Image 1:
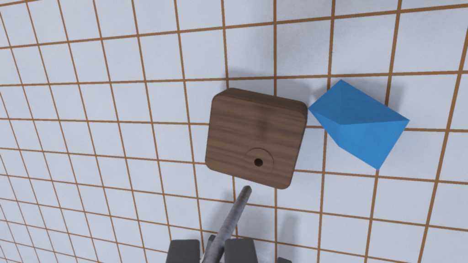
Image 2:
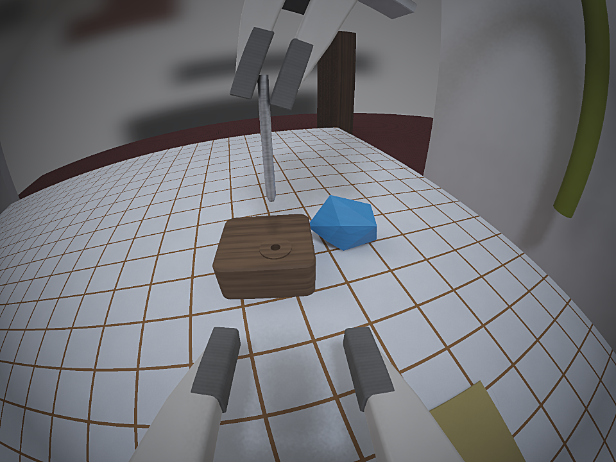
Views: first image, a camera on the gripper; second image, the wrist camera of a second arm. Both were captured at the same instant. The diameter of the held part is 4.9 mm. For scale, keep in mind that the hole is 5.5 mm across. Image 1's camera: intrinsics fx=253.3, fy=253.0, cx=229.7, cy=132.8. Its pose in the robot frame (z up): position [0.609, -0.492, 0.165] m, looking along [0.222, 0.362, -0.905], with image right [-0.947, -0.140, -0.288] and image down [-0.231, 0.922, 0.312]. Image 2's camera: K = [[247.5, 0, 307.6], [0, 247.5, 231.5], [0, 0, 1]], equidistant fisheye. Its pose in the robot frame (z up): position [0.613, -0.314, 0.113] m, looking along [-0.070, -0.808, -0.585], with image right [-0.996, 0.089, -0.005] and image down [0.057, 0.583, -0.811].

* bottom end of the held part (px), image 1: (248, 187)
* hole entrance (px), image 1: (258, 162)
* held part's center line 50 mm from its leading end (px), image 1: (214, 254)
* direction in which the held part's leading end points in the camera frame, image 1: [0.28, -0.23, 0.93]
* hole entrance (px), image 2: (275, 247)
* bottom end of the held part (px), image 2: (271, 200)
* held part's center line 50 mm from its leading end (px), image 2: (263, 96)
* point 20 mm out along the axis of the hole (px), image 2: (272, 217)
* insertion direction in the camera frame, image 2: [0.01, 0.81, 0.59]
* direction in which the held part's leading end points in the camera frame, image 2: [0.02, 0.86, 0.51]
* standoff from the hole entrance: 30 mm
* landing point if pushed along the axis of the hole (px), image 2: (276, 247)
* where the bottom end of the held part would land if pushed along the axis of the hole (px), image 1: (259, 163)

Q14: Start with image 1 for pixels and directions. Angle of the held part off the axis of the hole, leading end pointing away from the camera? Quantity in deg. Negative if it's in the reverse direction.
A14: 5

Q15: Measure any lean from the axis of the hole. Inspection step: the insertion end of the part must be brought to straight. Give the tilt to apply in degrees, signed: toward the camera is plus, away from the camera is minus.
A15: 5°

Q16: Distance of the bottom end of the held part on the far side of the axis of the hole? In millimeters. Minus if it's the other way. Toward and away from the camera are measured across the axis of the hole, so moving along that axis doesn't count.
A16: 0
